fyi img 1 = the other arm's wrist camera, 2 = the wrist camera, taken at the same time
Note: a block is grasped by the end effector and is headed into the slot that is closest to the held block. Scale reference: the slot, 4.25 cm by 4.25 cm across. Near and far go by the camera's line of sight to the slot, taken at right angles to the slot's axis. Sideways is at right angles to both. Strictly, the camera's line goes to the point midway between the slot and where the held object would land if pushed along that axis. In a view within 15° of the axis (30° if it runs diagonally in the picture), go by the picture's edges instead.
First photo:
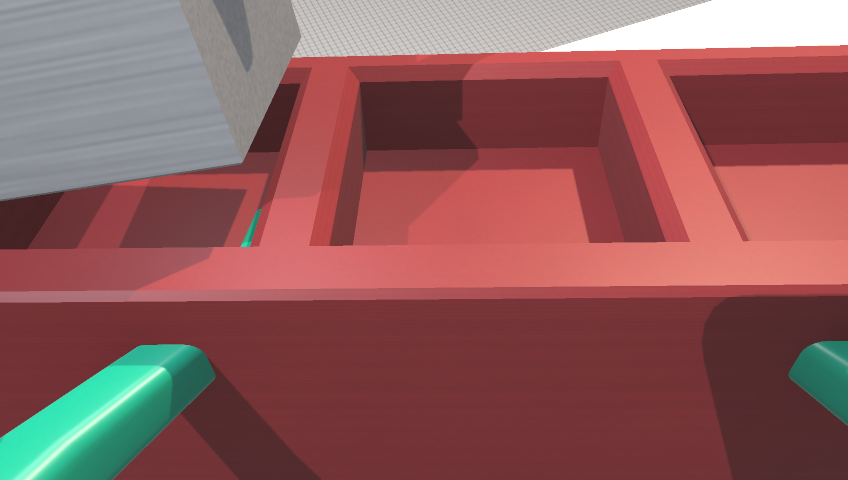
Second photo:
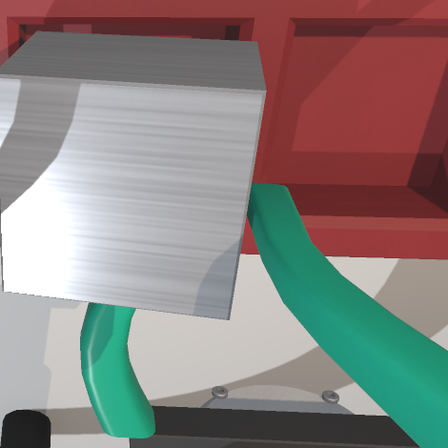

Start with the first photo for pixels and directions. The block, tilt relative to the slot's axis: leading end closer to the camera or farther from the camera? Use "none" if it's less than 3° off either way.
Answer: closer
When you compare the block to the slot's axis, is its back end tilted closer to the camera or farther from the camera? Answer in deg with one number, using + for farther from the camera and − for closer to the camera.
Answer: +8
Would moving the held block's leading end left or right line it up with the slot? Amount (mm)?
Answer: left, 2.6 mm
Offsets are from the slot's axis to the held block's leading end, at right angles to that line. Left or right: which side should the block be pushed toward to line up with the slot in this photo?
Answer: left
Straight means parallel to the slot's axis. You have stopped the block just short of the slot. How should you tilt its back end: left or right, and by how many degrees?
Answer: Right, 6°
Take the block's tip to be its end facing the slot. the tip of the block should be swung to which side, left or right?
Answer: left
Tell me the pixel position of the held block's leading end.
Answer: [145, 114]
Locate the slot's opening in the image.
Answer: [136, 144]
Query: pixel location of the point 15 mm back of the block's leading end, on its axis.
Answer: [98, 14]
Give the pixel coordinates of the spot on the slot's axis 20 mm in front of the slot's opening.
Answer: [90, 17]
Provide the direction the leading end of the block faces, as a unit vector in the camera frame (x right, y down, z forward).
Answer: [0.19, 0.79, 0.58]
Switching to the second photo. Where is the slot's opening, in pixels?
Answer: [123, 129]
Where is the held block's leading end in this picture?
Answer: [136, 138]
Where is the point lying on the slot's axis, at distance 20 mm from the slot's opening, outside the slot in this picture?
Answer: [126, 177]
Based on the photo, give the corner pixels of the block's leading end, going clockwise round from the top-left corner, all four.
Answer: [40, 33], [253, 43], [226, 234], [41, 215]
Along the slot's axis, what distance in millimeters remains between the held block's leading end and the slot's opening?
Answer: 4.8 mm
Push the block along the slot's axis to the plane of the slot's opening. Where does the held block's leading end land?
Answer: [135, 127]
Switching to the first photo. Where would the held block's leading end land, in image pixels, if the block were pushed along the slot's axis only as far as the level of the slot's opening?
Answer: [154, 142]
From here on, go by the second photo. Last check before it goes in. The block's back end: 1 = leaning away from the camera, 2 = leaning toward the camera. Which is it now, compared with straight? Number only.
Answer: 2
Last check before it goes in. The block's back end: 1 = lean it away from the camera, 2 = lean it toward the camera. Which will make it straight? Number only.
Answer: 1
